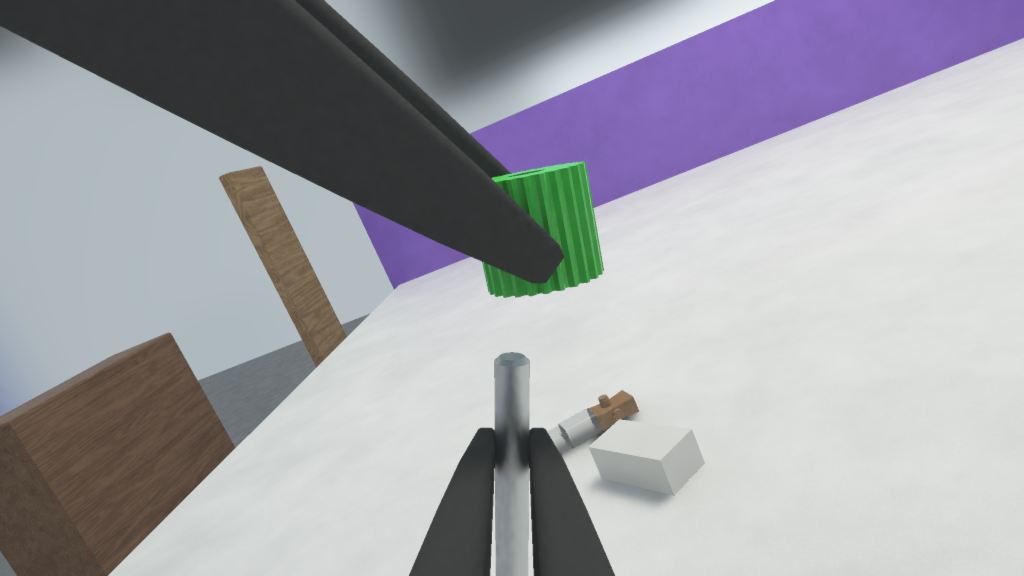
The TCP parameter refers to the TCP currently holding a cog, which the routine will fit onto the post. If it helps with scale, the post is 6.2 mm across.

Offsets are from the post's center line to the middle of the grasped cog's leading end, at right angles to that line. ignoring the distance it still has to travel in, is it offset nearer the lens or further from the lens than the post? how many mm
further from the lens, 6.7 mm
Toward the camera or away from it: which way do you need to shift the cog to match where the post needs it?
Toward
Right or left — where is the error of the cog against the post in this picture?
Right
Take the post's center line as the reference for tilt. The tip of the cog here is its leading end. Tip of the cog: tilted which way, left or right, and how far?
11.1° to the right
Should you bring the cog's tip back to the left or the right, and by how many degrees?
The left, 11.1°
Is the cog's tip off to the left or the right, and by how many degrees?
The right, 11.1°
